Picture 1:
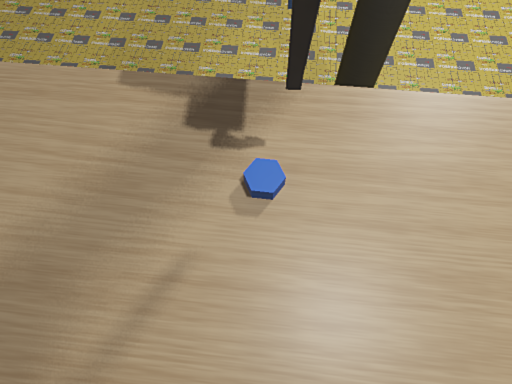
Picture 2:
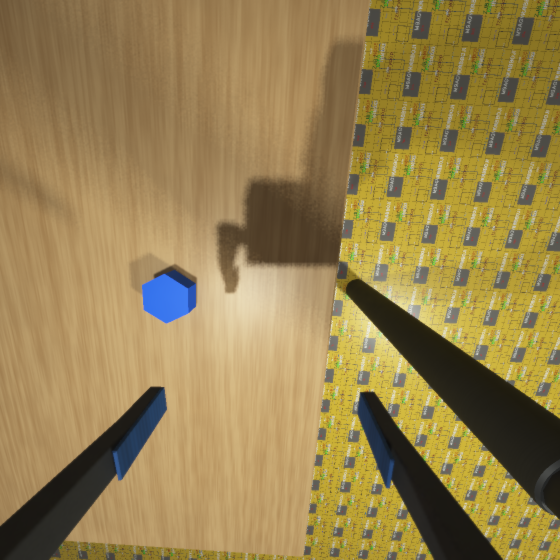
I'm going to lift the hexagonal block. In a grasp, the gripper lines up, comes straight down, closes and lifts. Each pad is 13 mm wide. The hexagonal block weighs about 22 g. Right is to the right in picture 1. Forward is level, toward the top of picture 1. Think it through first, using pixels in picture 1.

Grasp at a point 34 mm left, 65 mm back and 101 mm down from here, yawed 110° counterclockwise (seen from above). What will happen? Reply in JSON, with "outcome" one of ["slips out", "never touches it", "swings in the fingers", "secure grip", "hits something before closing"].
Open fingertips: (216, 170) and (298, 148)
Their height above the table: 7 mm
Way in: clear.
The fingers overlap it by 11 mm from their tips.
They meet a corner or a slope.
That's too steep for friction to hold.
Answer: {"outcome": "slips out"}
